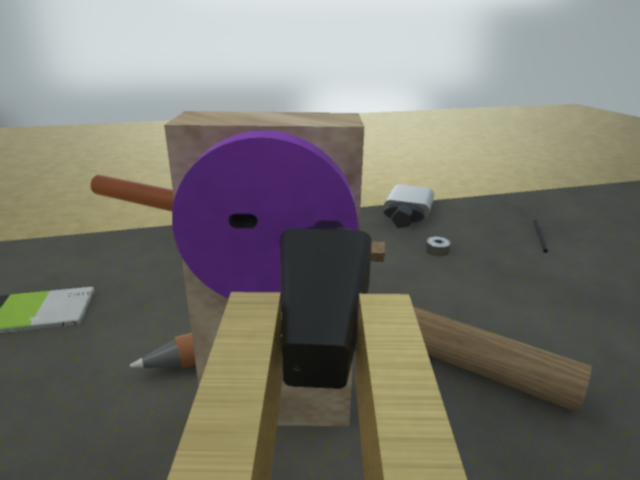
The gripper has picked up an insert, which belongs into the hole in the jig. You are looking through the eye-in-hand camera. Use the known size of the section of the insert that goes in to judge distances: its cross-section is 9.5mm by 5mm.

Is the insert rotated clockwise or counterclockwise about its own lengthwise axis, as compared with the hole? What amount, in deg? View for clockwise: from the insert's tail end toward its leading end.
0.0°

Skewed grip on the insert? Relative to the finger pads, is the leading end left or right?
right
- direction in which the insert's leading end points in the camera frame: [0.06, -0.41, 0.91]

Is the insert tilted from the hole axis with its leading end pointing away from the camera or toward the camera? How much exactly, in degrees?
away, 0.2°
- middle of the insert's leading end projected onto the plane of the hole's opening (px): [328, 218]
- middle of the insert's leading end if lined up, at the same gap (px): [239, 229]
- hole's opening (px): [243, 221]

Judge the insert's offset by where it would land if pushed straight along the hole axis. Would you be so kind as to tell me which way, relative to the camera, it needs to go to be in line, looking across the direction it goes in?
Away from the camera
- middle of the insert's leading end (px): [328, 227]
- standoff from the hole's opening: 7.0 mm

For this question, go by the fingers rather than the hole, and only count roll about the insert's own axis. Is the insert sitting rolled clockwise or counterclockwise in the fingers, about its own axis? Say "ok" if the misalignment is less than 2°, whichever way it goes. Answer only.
ok
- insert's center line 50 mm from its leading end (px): [319, 317]
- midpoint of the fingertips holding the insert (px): [319, 331]

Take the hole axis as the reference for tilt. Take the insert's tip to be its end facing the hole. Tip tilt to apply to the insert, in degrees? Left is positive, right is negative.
+3.5°

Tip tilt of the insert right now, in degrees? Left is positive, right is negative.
-3.5°
